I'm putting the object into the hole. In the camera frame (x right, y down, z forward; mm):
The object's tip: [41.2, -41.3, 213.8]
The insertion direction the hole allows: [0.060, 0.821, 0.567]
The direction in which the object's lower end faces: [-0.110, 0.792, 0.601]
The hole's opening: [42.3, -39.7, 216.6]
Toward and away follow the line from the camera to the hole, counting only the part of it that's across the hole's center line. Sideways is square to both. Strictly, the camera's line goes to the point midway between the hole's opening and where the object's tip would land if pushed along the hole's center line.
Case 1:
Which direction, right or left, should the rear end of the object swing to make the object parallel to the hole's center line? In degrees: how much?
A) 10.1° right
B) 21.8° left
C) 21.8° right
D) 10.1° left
D

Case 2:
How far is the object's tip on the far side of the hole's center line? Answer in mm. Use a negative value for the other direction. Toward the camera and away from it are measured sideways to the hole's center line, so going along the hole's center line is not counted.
-1.5

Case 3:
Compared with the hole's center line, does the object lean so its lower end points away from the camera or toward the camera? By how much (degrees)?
away, 0.8°

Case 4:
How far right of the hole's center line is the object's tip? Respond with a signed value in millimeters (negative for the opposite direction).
-0.7
